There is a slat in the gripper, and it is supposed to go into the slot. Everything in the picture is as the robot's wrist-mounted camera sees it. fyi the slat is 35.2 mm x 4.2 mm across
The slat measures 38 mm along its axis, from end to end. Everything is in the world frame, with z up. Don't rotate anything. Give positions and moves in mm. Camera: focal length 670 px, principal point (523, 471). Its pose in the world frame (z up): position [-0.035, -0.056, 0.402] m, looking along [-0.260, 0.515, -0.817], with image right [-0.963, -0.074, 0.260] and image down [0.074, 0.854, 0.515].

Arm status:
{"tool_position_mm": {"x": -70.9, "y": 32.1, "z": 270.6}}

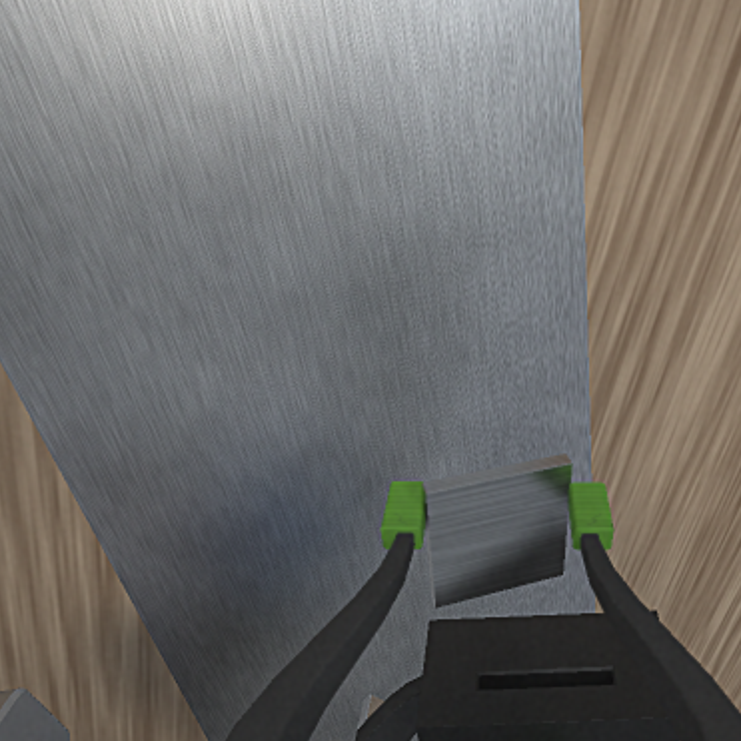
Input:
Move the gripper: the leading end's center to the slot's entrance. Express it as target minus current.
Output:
{"x": -10.3, "y": 20.5, "z": 15.2}
